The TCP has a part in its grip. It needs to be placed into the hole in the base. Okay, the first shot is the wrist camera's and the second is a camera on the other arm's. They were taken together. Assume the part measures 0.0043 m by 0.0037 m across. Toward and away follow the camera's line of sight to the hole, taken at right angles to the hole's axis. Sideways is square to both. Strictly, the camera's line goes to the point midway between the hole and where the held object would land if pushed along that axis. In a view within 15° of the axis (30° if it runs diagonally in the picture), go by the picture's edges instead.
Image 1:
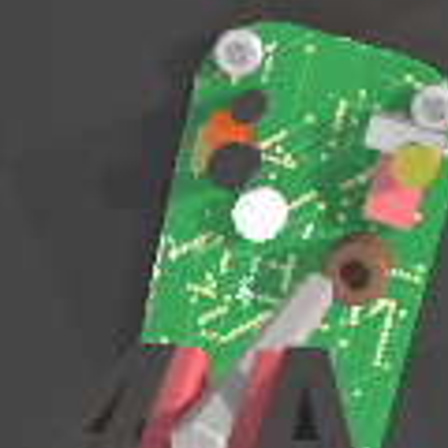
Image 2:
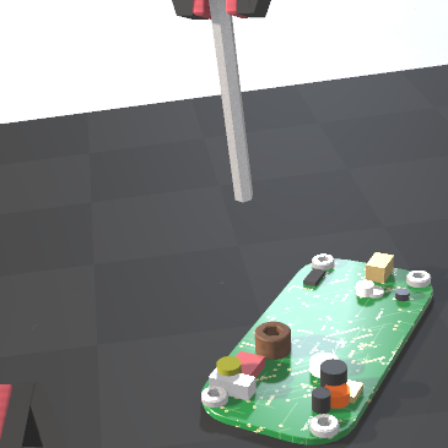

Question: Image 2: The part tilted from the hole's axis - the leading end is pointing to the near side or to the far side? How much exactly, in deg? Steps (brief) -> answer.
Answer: If it were straight, the part would be seen about 64° from end-on
It's seen about 58° from end-on
Its tail end leans 64 - 58 = 6° to the near side, so its leading end points to the far side
Final answer: Far side, 6°
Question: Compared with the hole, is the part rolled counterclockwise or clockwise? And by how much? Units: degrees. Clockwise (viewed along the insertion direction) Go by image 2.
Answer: Hard to tell from this view: somewhere between 10° clockwise and 20° counterclockwise. I'd look again from closer, or from another side.
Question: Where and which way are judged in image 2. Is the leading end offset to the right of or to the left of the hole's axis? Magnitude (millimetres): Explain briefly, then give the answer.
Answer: Leading end at (244, 198), hole at (272, 330)
Gap along the axis ≈ 44.3 mm
Pushed straight in, it lands at (252, 356)
Its miss has a component of 21.6 px left
Scale that way ≈ 3.9 px/mm
Offset = 21.6 / 3.9 = 5.5 mm
Final answer: Left, 5.5 mm
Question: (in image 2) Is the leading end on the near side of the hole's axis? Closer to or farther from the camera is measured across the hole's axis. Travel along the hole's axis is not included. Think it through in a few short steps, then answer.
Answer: Image 2: leading end at (244, 198), hole at (272, 330)
Image 1: leading end at (315, 291), hole at (352, 276)
Let g be the gap along the axis, d the offset away from image 2's camera, and s the offset to the right in image 2
s ≈ -5.5 mm
In image 2 it looks 30.4 mm out along the axis: 0.83 g + 0.56 d + 0.01 s = 30.4
In image 1 it looks -2.8 mm across the axis (right is positive): 0.62 d - 0.78 s = -2.8
Solving: g = 44.4 mm, d = -11.4 mm
Final answer: Yes
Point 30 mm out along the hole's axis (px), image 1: (313, 350)
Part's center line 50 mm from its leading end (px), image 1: (214, 425)
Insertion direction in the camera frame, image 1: [0.01, -0.32, 0.95]
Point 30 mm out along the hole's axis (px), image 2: (269, 229)
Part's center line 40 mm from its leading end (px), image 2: (222, 27)
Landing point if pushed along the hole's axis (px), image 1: (374, 191)
